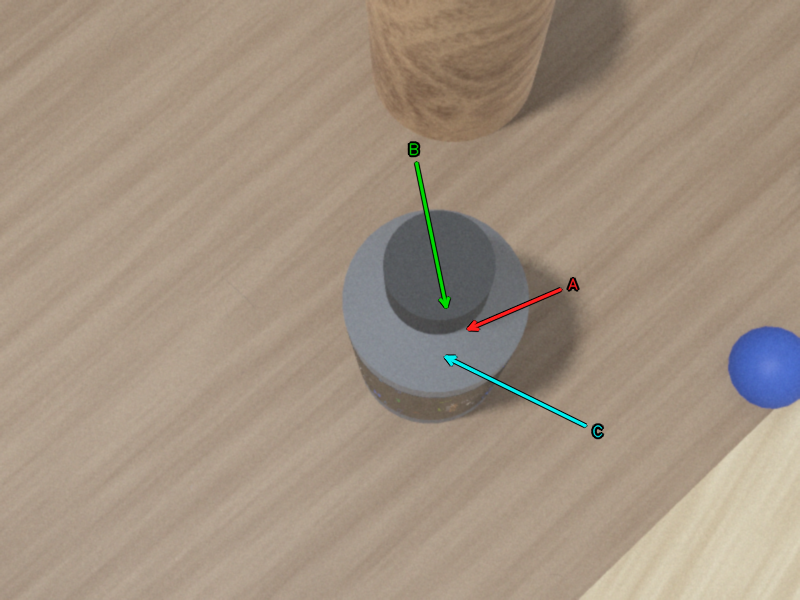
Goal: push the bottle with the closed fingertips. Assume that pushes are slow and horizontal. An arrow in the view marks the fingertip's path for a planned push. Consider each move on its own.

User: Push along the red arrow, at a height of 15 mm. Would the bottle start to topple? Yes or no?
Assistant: No

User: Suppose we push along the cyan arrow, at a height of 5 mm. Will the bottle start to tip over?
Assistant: No
